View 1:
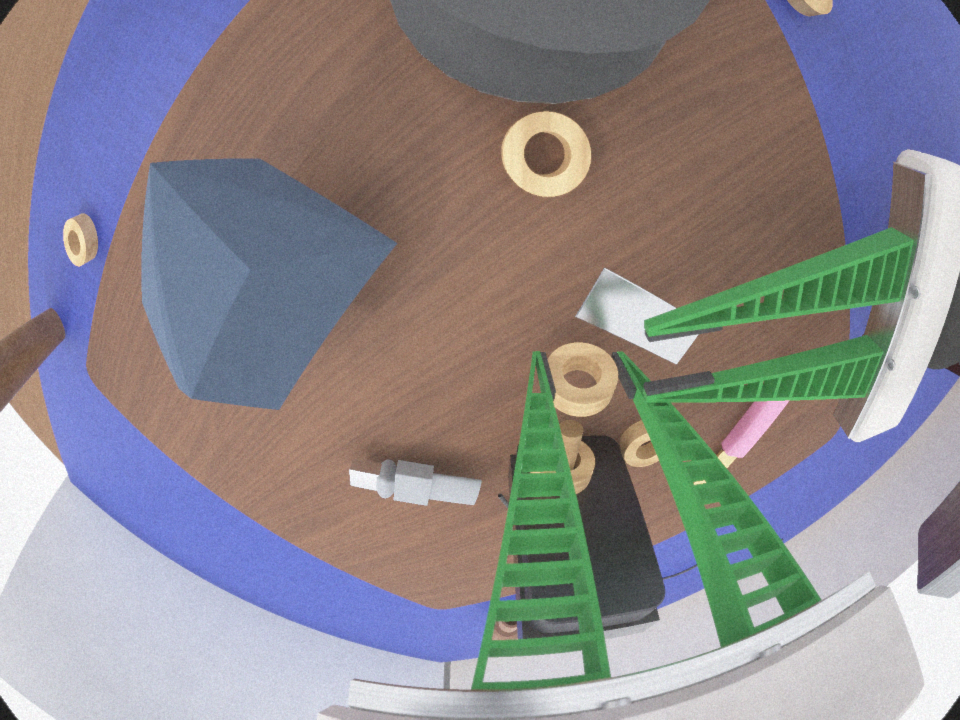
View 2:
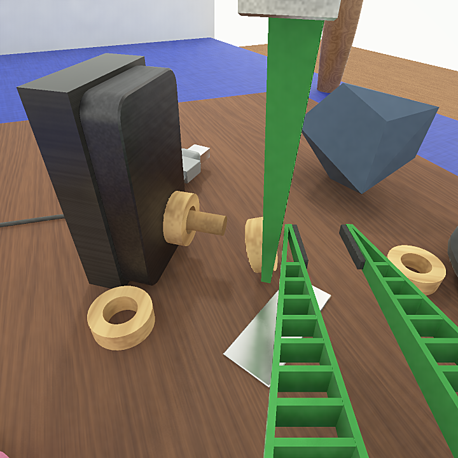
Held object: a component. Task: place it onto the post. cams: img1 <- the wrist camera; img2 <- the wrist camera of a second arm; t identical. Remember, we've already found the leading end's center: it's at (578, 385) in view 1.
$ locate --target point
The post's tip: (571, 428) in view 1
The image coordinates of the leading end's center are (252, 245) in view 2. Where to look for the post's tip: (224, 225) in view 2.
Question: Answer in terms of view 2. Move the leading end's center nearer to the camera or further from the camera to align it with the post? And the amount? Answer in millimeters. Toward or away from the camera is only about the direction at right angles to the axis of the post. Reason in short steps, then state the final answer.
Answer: View 2: leading end at (252, 245), post at (224, 225)
View 1: leading end at (578, 385), post at (571, 428)
Let g be the gap along the axis, d the offset away from view 2's camera, and s the offset downward in view 2
s ≈ 7.7 mm
In view 2 it looks 16.5 mm out along the axis: 0.98 g + 0.2 d = 16.5
In view 1 it looks -0.6 mm across the axis (right is positive): -0.93 d + 0.36 s = -0.6
Solving: g = 16.1 mm, d = 3.6 mm
Final answer: nearer, 3.6 mm

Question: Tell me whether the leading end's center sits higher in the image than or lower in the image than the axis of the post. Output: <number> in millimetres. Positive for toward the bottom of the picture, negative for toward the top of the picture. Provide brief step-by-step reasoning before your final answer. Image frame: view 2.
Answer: Leading end at (252, 245), post at (224, 225)
Gap along the axis ≈ 16.1 mm
Pushed straight on, it lands at (223, 240)
Its miss has a component of 14.5 px toward the bottom of the picture
Scale that way ≈ 1.88 px/mm
Offset = 14.5 / 1.88 = 7.7 mm
Final answer: 7.7

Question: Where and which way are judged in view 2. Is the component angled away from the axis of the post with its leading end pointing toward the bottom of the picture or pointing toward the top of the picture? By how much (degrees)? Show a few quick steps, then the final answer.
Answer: Leading end at (252, 245)
10 mm back along its center line: (271, 243)
If it were straight, that would be at (271, 249)
The difference has a component of 6.0 px toward the top of the picture
At about 1.92 px/mm, that's 6.0 / 1.92 = 3.1 mm
Its back end leans asin(3.1 / 10) = 18° that way, so its leading end points toward the bottom of the picture
Final answer: down, 18°

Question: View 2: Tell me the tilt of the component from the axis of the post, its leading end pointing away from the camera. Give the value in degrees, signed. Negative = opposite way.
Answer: 8

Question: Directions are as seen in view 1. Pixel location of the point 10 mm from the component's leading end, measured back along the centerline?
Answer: (582, 371)

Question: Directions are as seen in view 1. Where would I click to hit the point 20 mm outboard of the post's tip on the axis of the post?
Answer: (579, 390)

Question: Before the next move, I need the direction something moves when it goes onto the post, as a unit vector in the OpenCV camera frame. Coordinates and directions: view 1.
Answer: [0.00, 0.83, 0.56]

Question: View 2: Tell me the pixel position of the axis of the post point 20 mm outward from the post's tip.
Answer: (261, 232)

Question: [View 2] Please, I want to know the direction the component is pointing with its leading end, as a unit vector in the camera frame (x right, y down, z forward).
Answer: [-0.94, 0.15, 0.31]

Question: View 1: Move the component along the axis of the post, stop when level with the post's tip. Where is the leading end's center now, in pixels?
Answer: (572, 415)

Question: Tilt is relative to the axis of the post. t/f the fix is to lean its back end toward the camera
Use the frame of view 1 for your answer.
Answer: false

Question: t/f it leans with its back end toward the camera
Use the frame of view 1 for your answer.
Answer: true
